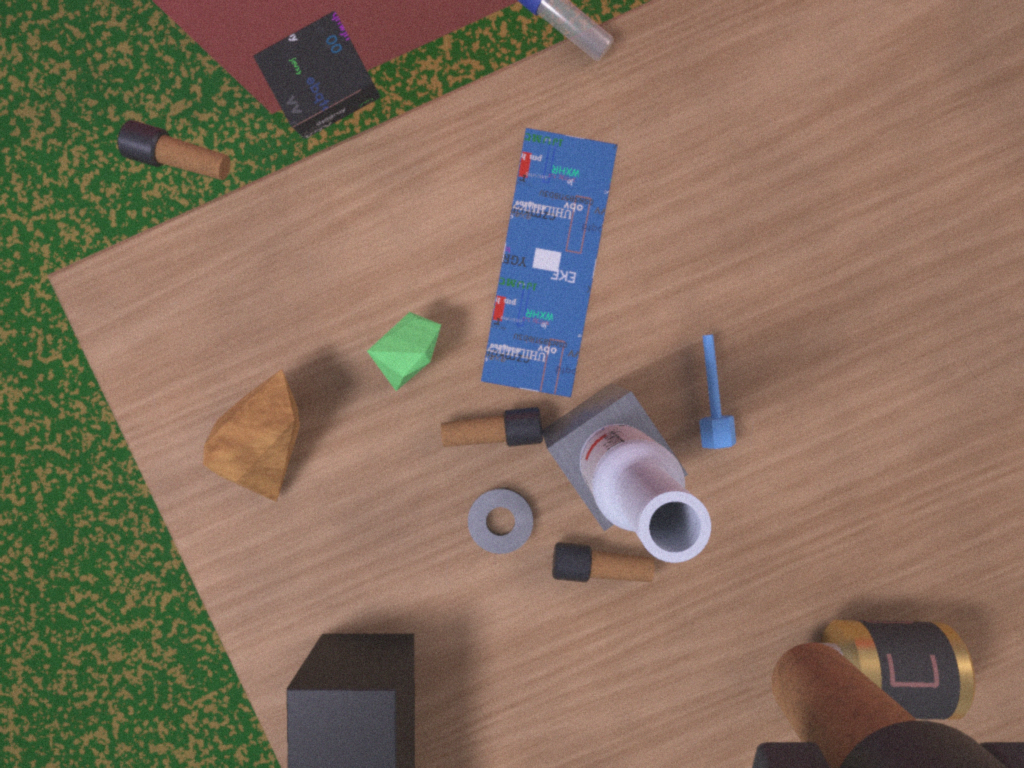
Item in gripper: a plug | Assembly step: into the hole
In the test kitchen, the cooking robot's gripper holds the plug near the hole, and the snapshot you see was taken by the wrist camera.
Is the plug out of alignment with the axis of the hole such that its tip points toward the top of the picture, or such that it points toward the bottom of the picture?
down
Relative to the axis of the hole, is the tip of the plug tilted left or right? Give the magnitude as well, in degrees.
right, 3 degrees
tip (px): (812, 683)
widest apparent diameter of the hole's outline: 52 px
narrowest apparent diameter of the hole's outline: 51 px
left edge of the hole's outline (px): (649, 527)
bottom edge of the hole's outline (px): (674, 552)
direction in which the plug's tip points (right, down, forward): [0.04, -0.01, 1.00]
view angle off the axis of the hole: 18 degrees
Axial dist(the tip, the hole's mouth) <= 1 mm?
no
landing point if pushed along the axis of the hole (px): (675, 526)
